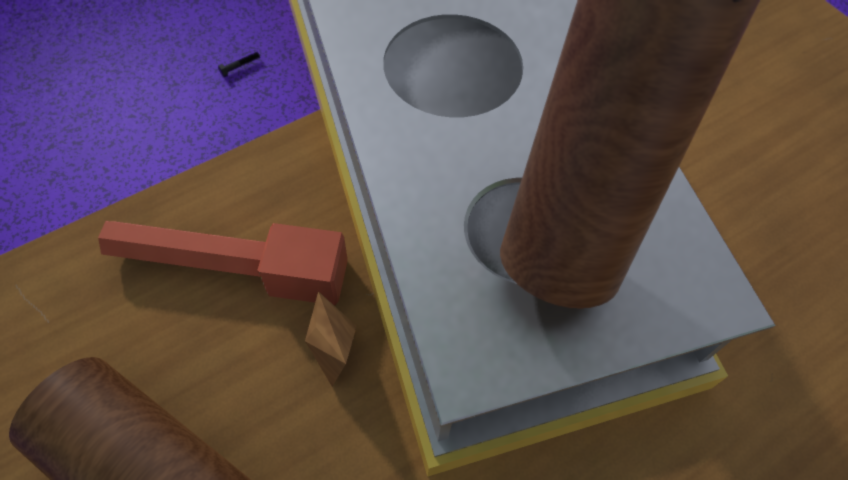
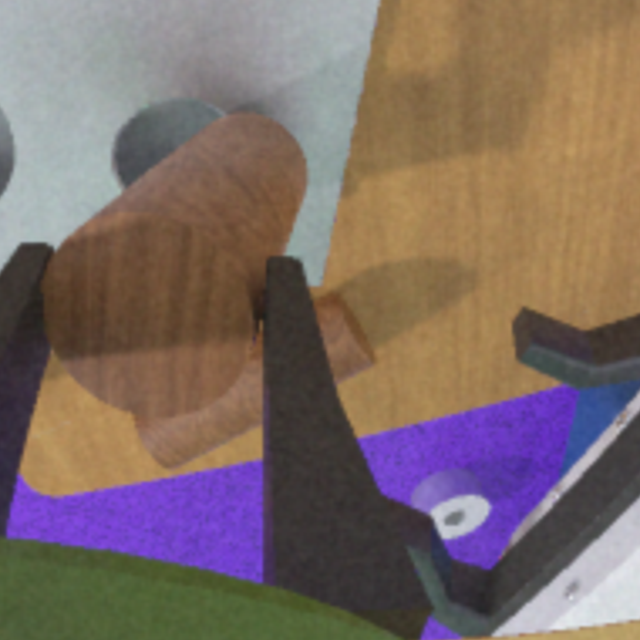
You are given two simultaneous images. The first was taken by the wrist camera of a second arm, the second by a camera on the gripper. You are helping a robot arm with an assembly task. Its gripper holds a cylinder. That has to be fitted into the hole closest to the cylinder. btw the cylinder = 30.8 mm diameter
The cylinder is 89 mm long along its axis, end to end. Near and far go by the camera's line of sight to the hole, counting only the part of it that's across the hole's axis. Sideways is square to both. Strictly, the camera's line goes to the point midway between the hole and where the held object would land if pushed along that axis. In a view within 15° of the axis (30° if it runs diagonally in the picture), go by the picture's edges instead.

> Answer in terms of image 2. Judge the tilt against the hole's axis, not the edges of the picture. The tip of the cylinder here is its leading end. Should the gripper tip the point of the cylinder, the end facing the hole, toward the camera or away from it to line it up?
Toward the camera
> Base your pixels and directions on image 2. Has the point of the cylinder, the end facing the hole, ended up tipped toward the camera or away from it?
Away from it
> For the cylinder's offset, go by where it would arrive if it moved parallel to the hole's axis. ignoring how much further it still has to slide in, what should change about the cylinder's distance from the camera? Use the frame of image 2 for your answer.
make it closer
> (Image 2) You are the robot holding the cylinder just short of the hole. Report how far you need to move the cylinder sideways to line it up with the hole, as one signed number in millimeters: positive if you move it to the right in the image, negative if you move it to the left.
-16.2 mm
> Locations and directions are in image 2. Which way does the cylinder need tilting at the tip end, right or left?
Left
